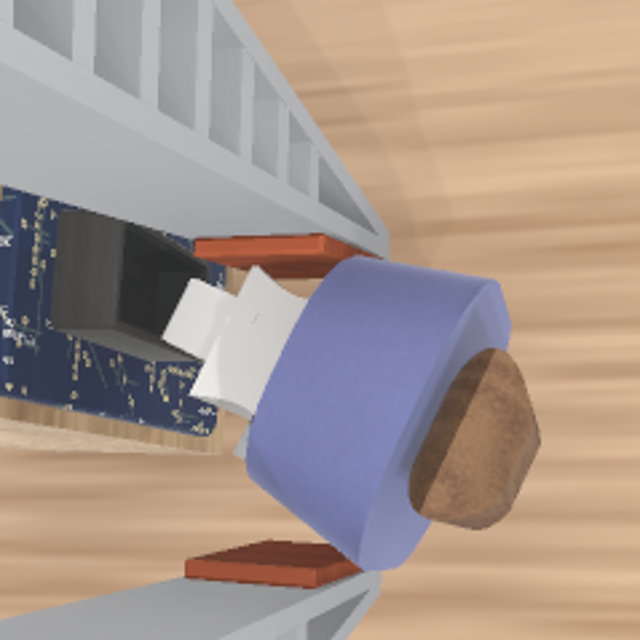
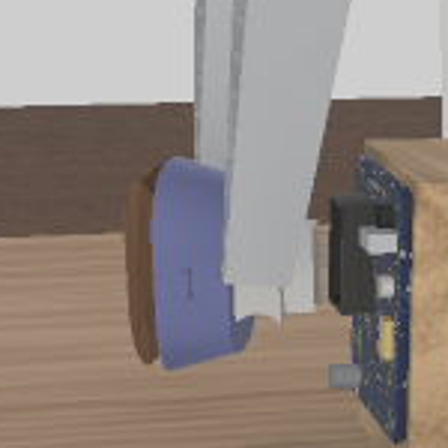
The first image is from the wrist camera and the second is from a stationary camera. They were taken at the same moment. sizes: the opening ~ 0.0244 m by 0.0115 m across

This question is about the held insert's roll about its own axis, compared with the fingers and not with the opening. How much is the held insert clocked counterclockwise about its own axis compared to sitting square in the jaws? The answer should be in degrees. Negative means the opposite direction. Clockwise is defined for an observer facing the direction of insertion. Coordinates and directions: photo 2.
-8

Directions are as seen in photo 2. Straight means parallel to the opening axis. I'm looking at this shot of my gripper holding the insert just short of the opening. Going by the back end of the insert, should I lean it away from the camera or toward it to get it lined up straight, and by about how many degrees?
Toward the camera, 23°

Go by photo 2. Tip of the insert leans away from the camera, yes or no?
No

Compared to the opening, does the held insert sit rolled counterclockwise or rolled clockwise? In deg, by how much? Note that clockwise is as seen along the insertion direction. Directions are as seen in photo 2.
Clockwise, 2°

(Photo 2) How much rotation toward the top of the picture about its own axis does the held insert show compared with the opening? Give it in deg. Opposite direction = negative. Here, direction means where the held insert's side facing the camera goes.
-2

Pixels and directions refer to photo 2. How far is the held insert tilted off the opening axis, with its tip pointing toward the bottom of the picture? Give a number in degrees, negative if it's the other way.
3

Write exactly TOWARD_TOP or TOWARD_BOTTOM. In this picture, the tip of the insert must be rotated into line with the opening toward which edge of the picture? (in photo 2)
TOWARD_TOP

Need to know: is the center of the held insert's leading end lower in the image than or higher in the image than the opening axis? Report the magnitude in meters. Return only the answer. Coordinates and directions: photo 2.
Lower, 0.0030 m

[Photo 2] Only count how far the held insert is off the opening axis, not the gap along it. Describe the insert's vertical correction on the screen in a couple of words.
Move it up

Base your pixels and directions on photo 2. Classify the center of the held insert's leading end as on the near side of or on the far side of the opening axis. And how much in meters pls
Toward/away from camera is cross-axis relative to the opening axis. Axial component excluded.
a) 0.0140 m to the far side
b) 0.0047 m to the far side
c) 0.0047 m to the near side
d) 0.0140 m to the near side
b

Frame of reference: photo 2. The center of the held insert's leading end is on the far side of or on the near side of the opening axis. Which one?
Far side
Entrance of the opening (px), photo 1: [167, 291]
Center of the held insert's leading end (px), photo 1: [204, 325]
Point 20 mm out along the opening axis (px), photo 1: [306, 290]
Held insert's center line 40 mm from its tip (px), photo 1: [463, 444]
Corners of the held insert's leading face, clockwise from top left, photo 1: [191, 278], [240, 314], [215, 365], [161, 337]
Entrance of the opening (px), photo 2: [335, 253]
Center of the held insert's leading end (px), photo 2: [316, 266]
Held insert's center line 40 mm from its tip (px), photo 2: [163, 263]
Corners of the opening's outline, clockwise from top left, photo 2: [331, 201], [341, 211], [339, 306], [329, 295]
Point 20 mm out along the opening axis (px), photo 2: [256, 256]
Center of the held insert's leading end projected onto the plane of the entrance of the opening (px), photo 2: [331, 265]
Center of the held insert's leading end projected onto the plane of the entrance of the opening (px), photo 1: [177, 325]
